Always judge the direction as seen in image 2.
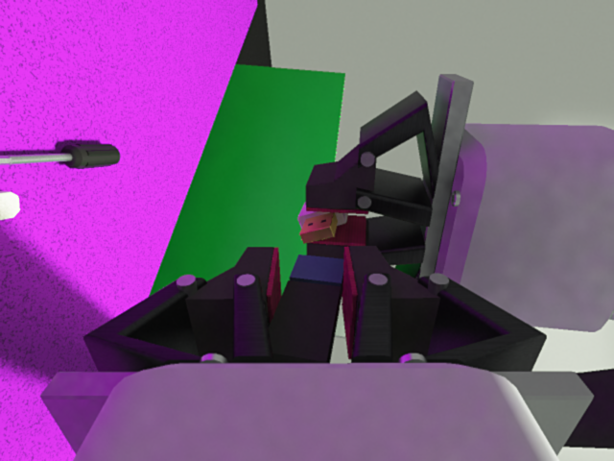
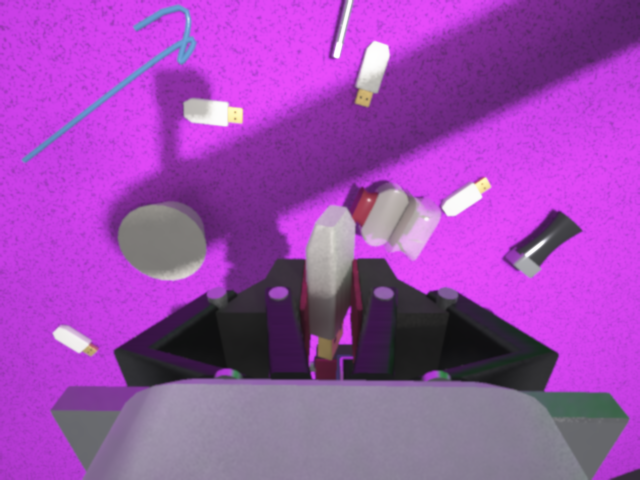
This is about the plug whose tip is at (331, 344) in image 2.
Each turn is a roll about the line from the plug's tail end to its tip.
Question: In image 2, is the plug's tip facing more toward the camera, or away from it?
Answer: away

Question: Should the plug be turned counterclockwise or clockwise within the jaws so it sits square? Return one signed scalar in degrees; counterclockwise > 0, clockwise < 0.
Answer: 20
